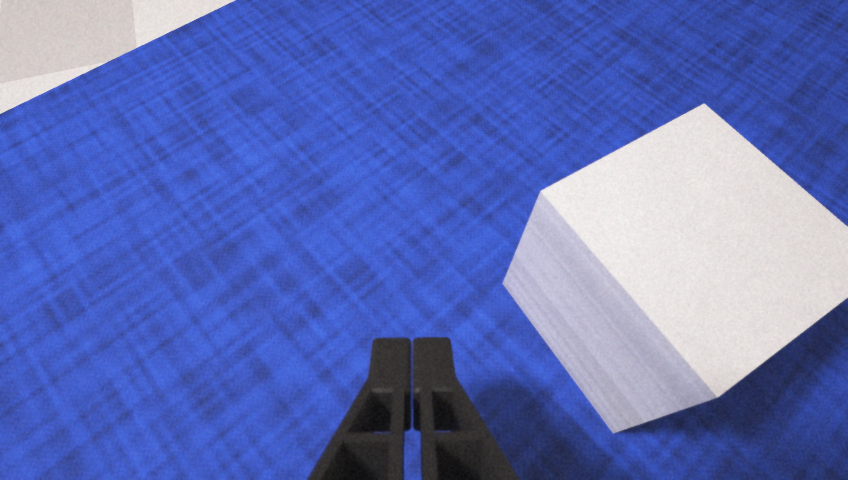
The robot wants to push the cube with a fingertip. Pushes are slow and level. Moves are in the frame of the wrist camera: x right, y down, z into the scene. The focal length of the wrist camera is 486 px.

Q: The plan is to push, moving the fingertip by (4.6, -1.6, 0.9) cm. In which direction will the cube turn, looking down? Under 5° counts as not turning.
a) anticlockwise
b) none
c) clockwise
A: b

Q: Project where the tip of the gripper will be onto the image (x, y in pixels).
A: (622, 275)

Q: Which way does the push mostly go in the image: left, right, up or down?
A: right

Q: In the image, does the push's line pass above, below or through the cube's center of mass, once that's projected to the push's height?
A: Through it

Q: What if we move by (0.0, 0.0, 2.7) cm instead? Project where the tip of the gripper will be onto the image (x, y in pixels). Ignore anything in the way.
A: (414, 331)

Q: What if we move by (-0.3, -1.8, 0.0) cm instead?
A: (395, 265)

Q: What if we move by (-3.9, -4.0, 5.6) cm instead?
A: (294, 187)

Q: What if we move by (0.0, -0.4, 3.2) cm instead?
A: (414, 313)

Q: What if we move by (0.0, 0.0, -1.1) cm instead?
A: (407, 371)
